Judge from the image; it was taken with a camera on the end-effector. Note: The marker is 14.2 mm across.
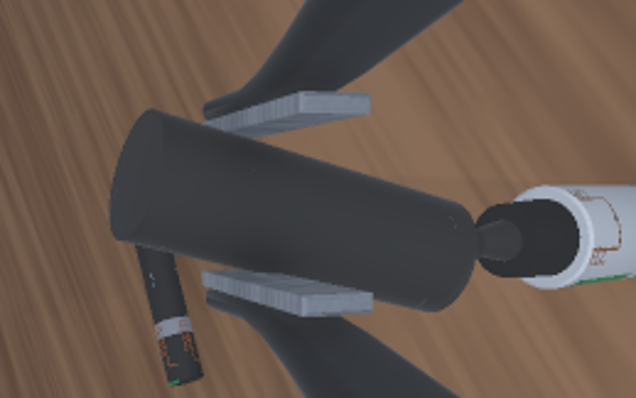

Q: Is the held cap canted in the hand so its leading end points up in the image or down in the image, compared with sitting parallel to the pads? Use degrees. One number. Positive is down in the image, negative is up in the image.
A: 15

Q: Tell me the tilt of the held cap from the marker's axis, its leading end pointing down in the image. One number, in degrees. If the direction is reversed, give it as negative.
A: 16

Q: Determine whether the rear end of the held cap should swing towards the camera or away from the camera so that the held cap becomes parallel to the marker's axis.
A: towards

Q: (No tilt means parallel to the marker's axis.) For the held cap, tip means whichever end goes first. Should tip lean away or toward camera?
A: away
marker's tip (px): [474, 242]
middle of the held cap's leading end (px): [438, 256]
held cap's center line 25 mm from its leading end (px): [307, 221]
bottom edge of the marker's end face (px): [475, 255]
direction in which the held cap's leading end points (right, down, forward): [0.87, 0.23, 0.44]

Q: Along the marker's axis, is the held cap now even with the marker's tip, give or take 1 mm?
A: no
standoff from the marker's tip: 8.3 mm
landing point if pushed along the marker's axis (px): [469, 253]
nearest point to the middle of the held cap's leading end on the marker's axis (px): [444, 244]
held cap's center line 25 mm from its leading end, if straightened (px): [330, 265]
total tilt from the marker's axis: 20°
